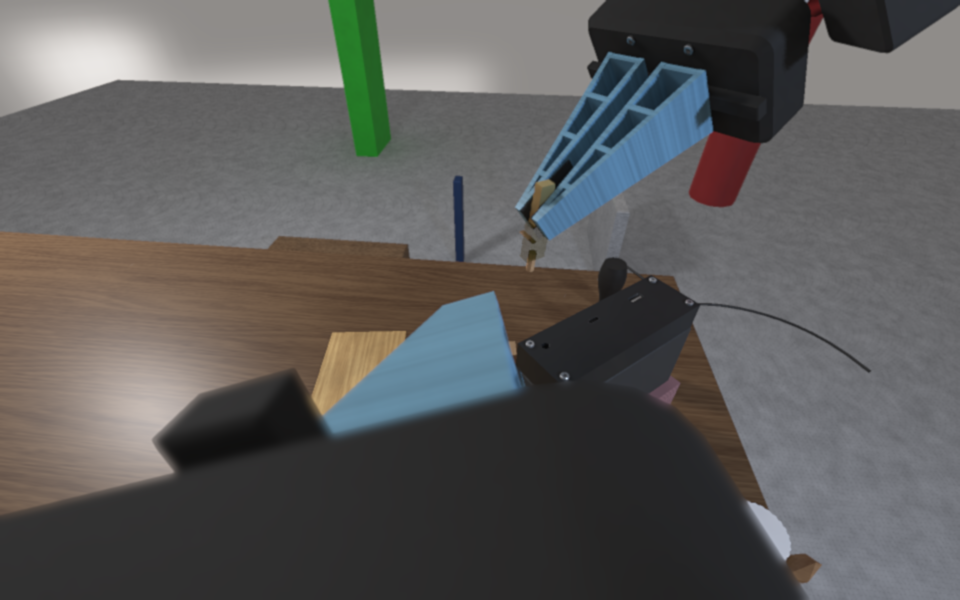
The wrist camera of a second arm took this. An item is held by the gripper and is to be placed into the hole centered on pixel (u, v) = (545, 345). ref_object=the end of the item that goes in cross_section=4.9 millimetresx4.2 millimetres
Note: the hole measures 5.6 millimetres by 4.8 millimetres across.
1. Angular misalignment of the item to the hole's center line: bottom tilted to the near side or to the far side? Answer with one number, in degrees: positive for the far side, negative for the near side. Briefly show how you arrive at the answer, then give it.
If it were straight, the item would be seen about 55° from end-on
It's seen about 52° from end-on
Its top leans 55 - 52 = 3° to the near side, so its bottom points to the far side
Final answer: +3
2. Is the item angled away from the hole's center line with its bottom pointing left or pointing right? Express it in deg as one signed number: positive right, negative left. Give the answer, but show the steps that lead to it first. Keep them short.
Bottom at [529, 269]
50 mm back along its center line: [543, 191]
If it were straight, that would be at [537, 188]
The difference has a component of 6.6 px right
At about 2.02 px/mm, that's 6.6 / 2.02 = 3.3 mm
Its top leans asin(3.3 / 50) = 4° that way, so its bottom points left
Final answer: -4
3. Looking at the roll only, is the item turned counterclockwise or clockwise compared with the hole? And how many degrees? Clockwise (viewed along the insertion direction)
Unclear from this view: somewhere between 33° clockwise and 9° counterclockwise. A closer look or another angle would help.
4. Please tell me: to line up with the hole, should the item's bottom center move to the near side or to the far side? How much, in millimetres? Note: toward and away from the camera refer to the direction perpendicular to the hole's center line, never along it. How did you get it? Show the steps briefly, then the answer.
Bottom at [529, 269], hole at [545, 345]
Gap along the axis ≈ 48.9 mm
Pushed straight in, it lands at [523, 331]
Its miss has a component of 11.6 px to the far side
Scale that way ≈ 1.1 px/mm
Offset = 11.6 / 1.1 = 10.5 mm
Final answer: 10.5 mm to the near side
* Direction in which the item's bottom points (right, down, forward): [-0.06, 0.72, 0.69]
